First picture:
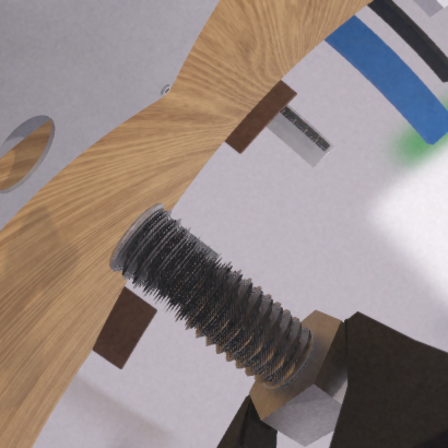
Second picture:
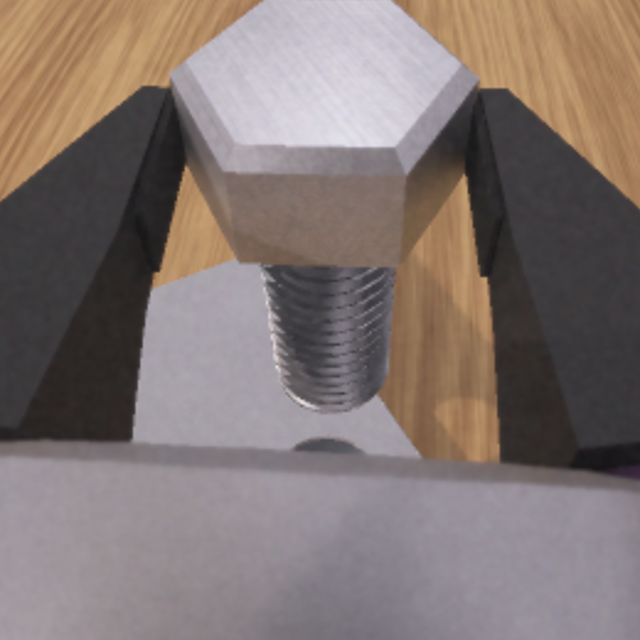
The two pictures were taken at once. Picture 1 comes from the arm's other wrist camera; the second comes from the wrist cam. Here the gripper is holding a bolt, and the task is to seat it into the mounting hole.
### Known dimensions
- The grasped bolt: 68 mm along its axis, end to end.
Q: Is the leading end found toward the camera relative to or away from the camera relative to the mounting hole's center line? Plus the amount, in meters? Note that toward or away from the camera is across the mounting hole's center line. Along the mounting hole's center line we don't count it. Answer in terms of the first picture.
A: away, 0.0072 m
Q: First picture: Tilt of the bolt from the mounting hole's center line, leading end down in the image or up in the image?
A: up
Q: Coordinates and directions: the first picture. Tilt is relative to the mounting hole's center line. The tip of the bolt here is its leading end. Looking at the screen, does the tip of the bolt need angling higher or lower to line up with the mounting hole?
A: Lower
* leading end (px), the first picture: [134, 234]
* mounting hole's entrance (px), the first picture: [23, 155]
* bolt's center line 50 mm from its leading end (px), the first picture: [288, 358]
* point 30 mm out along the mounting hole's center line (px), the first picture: [110, 224]
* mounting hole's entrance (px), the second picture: [326, 477]
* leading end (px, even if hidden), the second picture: [332, 367]
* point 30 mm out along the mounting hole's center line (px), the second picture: [317, 412]
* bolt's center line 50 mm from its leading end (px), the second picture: [325, 173]
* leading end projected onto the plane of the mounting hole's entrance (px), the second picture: [340, 449]
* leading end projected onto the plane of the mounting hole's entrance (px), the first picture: [38, 158]
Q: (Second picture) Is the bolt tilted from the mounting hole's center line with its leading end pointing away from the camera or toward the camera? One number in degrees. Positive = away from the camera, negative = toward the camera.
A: +3
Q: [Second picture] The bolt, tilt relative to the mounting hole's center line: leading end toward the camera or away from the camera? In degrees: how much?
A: away, 3 degrees
